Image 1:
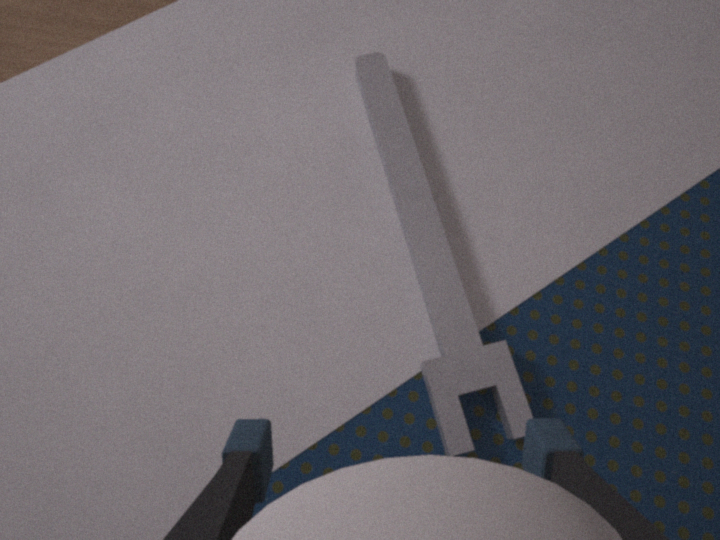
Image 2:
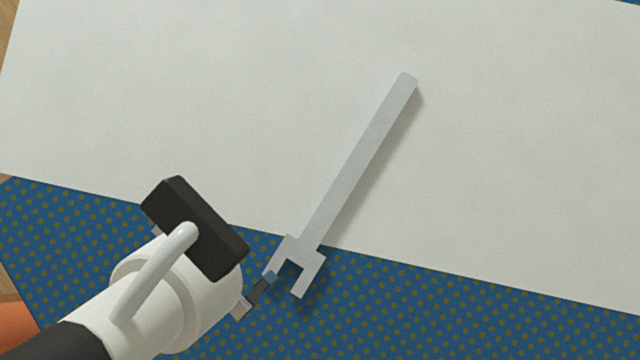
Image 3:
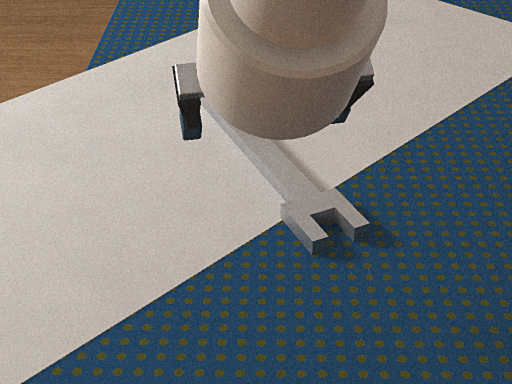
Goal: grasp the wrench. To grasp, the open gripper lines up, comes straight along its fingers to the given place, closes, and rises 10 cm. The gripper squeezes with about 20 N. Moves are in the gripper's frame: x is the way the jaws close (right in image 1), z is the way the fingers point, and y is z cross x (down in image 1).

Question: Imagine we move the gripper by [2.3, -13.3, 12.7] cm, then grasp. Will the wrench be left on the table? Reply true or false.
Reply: true

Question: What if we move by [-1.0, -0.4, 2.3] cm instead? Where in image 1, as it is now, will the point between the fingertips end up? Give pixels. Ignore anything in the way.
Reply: [361, 388]

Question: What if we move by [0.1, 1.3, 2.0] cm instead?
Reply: [397, 439]

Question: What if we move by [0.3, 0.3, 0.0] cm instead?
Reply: [407, 451]
